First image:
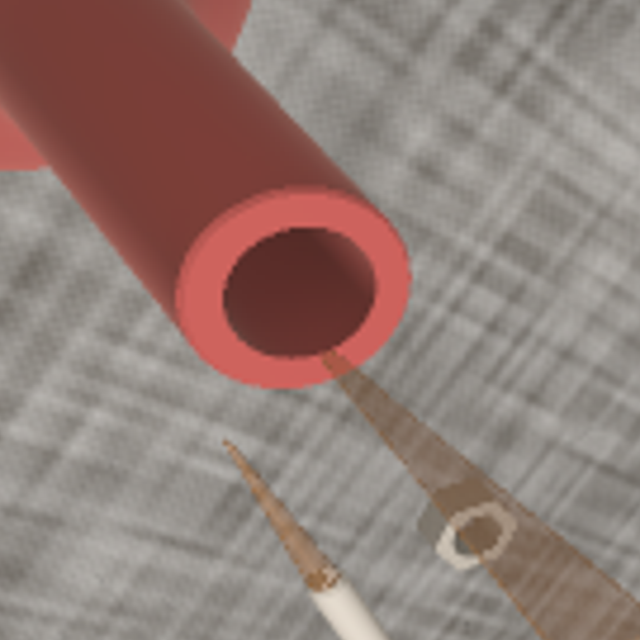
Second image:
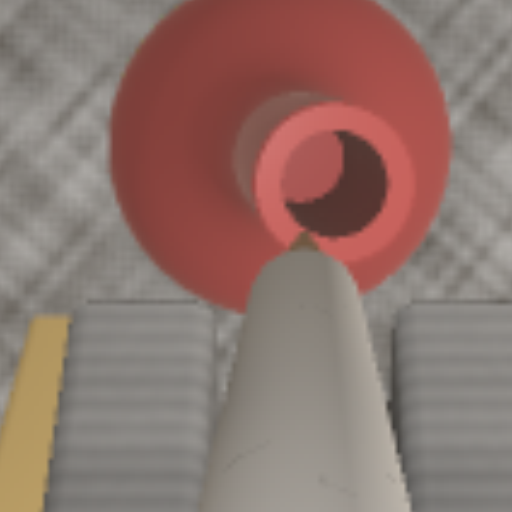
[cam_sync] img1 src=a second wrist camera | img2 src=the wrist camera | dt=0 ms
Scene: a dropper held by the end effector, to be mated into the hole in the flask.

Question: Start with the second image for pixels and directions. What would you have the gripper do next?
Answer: Tilt the dropper's rear end 5 deg to the right, pivoting on its tip. Move the dropper 4.7 mm to the right and 4.0 mm toward the top of the picture. Then slide it straight in.
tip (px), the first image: (330, 358)
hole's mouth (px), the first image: (302, 294)
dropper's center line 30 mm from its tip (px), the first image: (550, 581)
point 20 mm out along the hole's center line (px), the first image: (426, 437)
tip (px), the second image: (304, 237)
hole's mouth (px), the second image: (334, 183)
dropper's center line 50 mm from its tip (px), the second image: (304, 327)
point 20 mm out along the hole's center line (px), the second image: (358, 201)
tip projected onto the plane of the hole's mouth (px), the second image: (291, 221)
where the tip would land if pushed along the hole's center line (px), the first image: (239, 251)
